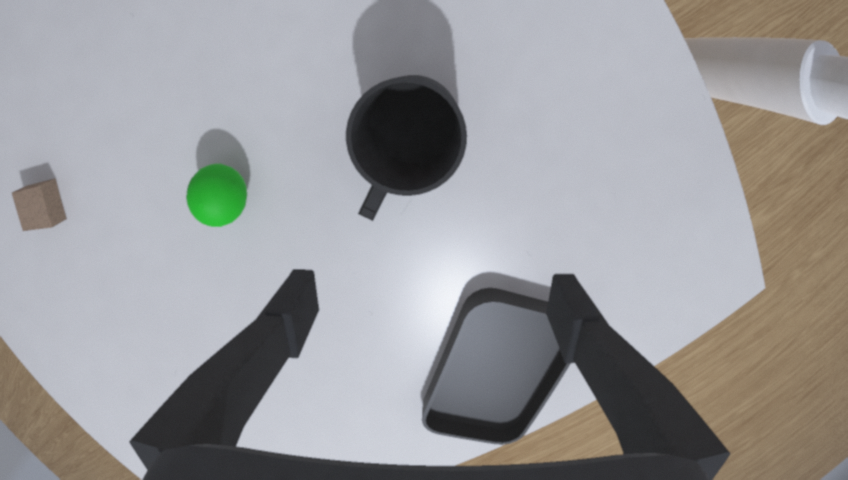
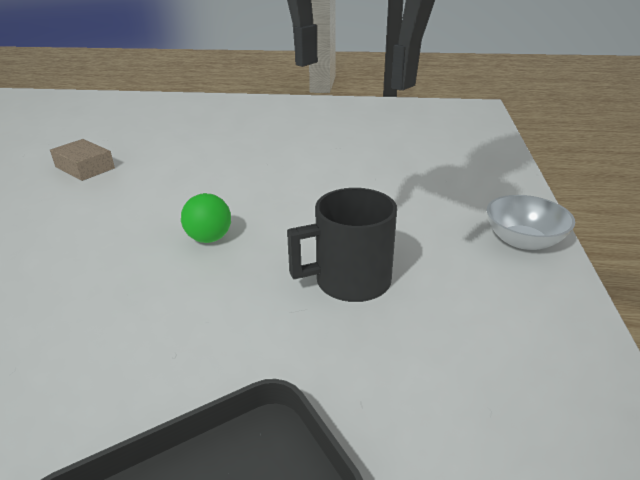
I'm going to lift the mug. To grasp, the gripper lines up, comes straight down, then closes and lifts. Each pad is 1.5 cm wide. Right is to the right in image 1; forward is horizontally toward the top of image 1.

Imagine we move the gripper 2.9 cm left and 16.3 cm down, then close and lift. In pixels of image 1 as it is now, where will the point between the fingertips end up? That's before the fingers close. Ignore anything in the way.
(393, 173)

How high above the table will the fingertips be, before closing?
4.8 cm

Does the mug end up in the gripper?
Yes.

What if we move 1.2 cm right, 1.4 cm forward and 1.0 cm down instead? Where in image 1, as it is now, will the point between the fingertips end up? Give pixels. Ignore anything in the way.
(466, 244)

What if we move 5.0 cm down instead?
(434, 236)
